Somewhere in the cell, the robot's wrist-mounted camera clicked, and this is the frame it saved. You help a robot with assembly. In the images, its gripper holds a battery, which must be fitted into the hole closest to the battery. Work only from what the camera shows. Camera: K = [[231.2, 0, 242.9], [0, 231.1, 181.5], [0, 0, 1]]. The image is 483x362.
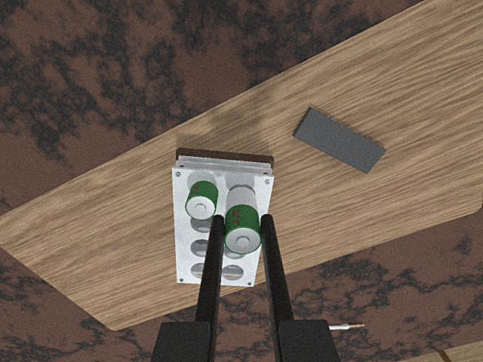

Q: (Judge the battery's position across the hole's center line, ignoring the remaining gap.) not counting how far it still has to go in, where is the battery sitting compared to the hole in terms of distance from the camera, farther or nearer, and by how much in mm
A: nearer, 6.6 mm
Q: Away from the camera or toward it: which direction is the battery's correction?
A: Away from the camera.
